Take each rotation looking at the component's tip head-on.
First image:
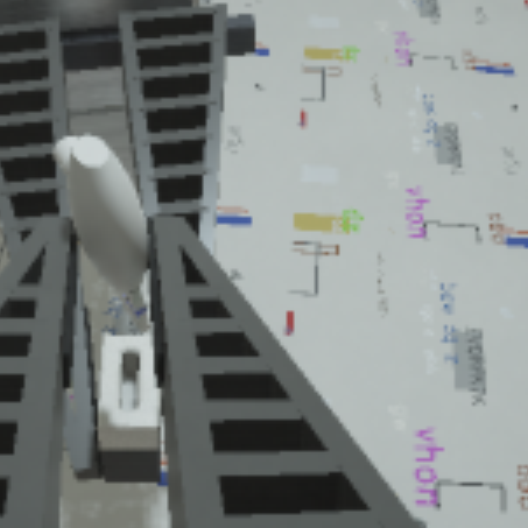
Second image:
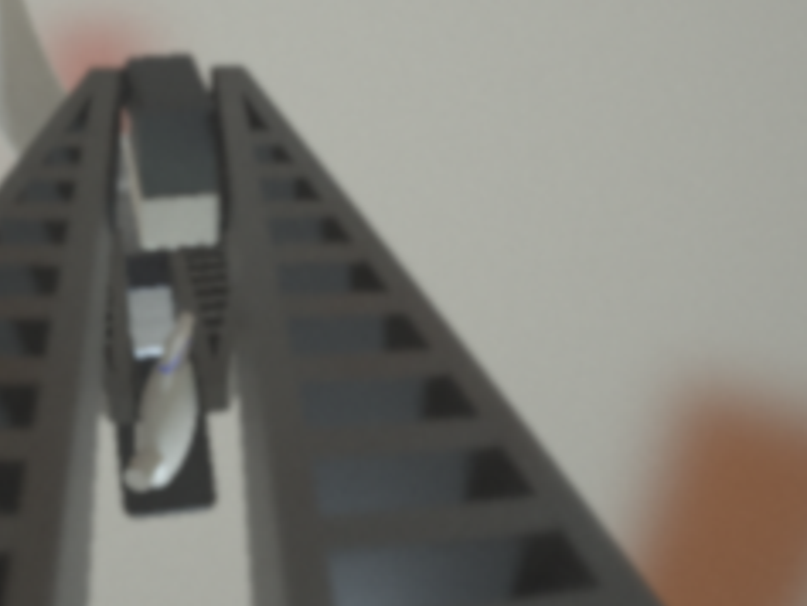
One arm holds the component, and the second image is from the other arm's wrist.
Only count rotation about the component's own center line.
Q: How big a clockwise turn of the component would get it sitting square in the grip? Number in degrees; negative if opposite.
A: -24
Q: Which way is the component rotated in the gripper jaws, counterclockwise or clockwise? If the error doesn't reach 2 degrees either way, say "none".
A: Clockwise
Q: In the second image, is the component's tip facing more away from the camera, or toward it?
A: Toward
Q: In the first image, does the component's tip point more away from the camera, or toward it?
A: Away
